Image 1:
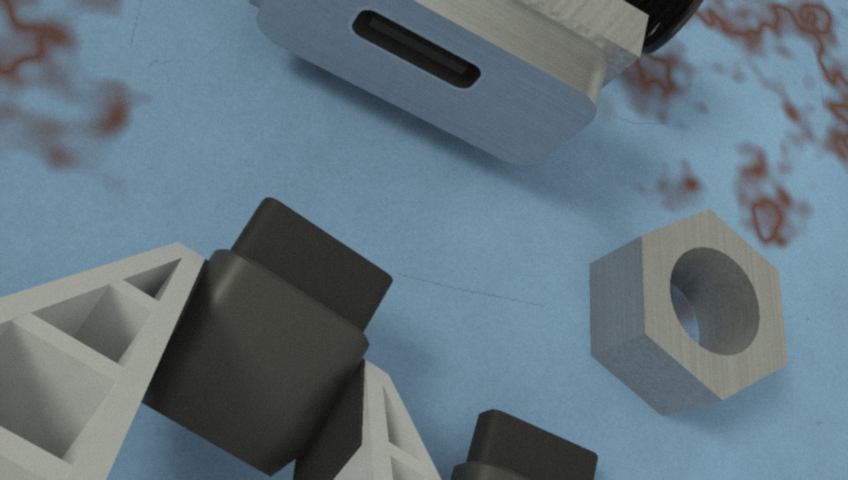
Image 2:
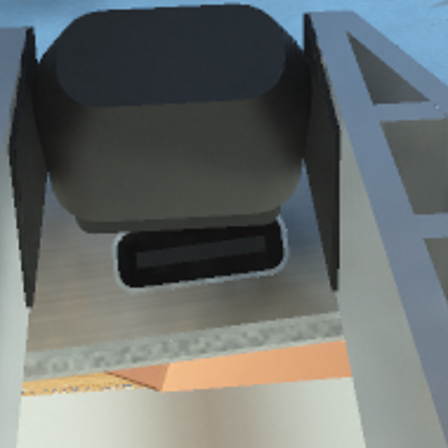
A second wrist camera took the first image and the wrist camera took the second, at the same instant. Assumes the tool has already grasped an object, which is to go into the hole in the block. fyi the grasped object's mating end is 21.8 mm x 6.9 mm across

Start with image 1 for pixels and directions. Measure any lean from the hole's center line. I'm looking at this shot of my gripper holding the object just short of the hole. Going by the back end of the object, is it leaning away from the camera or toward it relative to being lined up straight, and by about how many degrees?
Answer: Away from the camera, 11°
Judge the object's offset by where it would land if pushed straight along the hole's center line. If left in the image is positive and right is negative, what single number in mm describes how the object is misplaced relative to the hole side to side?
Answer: +3 mm
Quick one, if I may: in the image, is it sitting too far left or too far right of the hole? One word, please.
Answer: left
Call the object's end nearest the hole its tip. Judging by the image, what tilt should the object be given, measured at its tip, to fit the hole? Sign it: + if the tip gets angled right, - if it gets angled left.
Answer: -11°
